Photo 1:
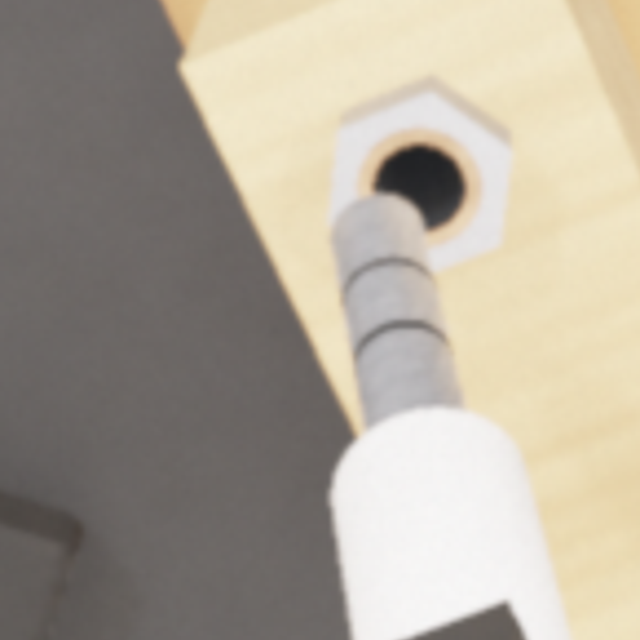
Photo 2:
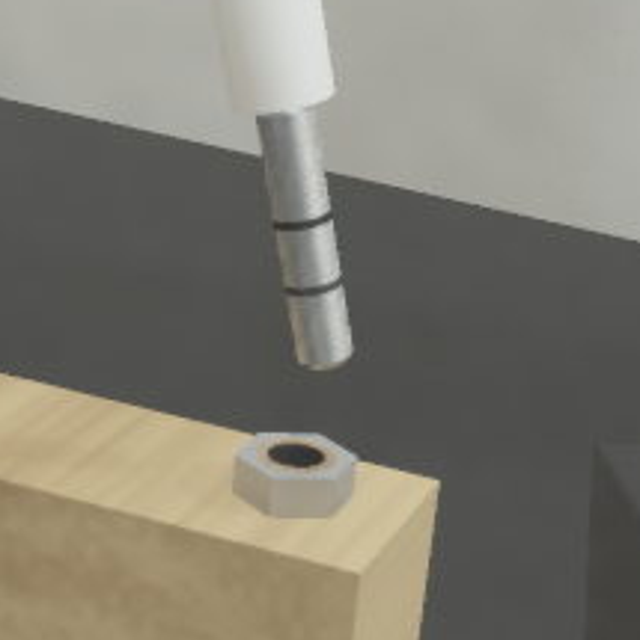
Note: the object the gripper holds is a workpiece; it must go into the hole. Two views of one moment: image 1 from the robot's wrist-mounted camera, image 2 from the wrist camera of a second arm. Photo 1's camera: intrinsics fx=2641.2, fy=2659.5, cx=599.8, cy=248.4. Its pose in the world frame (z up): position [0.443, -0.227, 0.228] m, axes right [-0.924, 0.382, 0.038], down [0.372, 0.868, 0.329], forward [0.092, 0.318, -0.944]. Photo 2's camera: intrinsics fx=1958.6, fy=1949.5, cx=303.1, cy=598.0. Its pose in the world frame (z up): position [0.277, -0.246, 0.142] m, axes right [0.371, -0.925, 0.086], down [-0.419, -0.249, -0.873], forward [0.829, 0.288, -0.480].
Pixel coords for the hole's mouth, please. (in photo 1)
(419, 188)

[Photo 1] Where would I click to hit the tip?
(375, 228)

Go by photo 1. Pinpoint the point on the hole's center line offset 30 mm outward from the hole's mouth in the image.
(406, 340)

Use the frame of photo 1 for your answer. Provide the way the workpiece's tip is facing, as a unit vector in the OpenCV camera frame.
[-0.18, -0.51, 0.84]

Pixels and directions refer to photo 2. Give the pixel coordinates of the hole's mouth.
(296, 455)

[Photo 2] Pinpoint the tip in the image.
(326, 362)

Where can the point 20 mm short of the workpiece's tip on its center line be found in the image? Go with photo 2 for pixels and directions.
(297, 191)

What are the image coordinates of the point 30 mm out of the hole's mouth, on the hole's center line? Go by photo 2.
(319, 204)

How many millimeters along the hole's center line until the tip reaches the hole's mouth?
11.2 mm

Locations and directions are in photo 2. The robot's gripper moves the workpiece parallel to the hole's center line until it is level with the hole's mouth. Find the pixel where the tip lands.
(317, 452)

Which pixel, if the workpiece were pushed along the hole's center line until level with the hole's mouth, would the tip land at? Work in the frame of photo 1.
(381, 177)

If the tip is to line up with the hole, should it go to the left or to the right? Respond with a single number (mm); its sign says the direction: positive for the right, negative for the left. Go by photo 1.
2.8

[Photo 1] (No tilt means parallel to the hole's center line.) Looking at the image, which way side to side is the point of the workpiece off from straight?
Left

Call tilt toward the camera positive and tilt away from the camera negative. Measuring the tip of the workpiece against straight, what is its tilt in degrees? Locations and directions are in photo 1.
+11°

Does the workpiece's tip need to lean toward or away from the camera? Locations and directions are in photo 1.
It needs to lean away from the camera.
